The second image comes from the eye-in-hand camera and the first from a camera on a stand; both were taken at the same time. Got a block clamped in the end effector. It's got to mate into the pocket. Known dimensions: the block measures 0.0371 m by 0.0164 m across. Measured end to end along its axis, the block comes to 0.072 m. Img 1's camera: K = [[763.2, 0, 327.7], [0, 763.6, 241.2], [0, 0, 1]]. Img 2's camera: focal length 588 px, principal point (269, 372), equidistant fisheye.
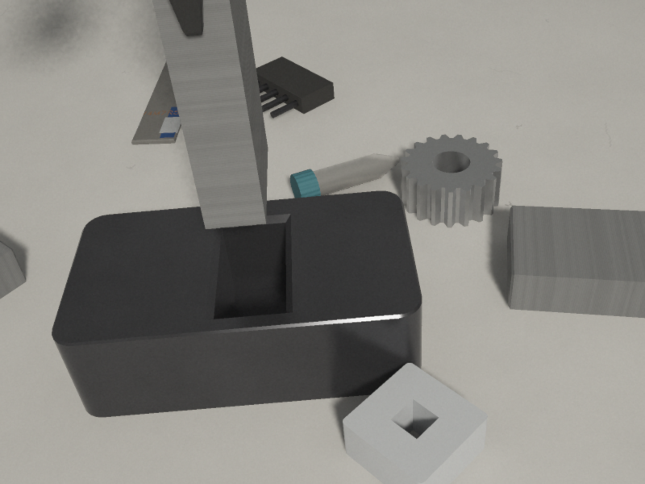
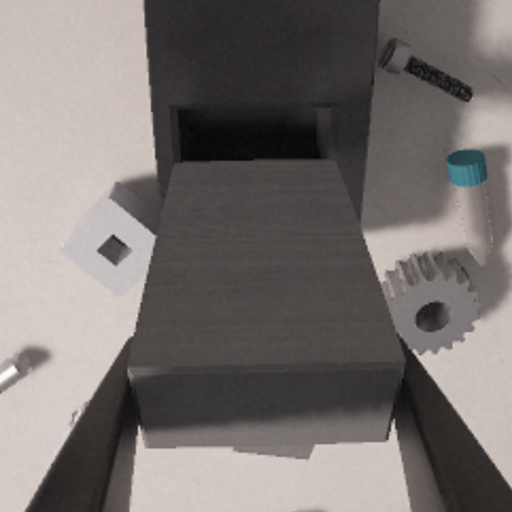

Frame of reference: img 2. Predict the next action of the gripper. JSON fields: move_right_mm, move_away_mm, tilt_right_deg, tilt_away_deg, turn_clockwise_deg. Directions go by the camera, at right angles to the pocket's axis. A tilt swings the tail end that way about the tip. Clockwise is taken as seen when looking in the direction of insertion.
{"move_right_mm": 0.3, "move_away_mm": -0.7, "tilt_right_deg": 0, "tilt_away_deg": 0, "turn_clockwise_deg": 0}
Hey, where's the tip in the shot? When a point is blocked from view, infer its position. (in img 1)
(239, 187)
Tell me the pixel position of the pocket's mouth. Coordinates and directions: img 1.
(251, 263)
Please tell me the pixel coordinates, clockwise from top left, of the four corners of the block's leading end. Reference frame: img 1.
(217, 155), (265, 151), (263, 224), (209, 229)
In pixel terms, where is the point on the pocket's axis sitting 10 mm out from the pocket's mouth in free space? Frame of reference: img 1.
(246, 238)
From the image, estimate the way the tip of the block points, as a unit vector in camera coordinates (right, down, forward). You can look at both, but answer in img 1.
[0.08, 0.76, 0.65]
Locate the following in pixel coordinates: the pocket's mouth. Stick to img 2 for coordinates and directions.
(254, 145)
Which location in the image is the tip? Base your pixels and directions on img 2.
(255, 190)
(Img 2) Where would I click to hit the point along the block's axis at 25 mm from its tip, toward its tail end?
(258, 242)
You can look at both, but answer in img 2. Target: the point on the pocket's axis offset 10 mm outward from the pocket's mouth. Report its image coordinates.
(255, 157)
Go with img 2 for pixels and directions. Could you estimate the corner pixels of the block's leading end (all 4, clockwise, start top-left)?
(178, 164), (331, 162), (328, 217), (182, 220)
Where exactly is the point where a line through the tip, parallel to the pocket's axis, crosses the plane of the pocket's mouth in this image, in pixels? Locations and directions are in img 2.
(253, 147)
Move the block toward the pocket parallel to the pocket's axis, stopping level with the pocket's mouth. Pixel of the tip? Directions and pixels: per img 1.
(253, 263)
